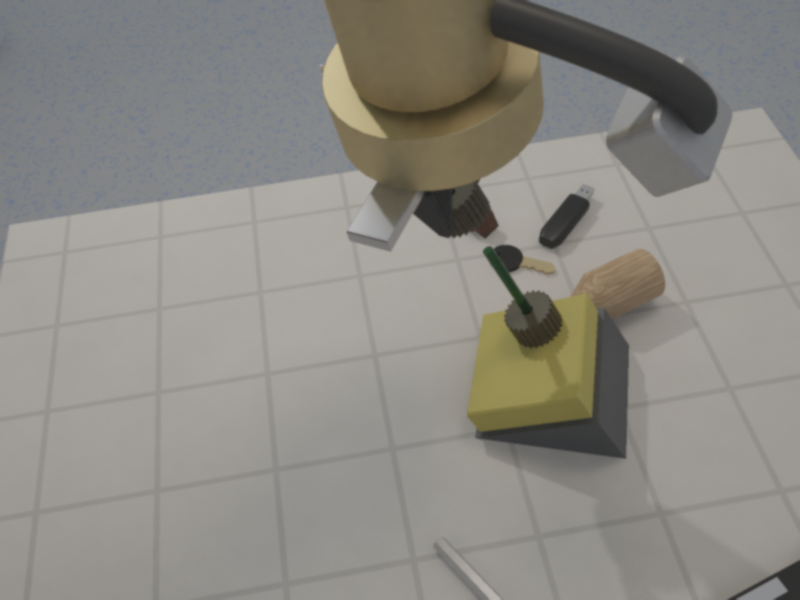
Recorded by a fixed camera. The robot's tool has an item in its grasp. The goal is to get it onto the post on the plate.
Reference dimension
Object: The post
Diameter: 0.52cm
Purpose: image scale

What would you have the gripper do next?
It's lined up and straight, so push it straight on.

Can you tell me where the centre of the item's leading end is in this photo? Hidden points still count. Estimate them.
[464, 216]

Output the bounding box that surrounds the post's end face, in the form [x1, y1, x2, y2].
[482, 245, 492, 254]

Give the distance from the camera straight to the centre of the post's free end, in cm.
39.3 cm

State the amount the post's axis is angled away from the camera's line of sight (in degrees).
51 degrees

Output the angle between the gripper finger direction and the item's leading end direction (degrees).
20 degrees

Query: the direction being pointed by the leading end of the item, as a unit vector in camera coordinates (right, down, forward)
[0.49, 0.62, 0.61]

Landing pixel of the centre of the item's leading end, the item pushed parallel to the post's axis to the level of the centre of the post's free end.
[486, 250]
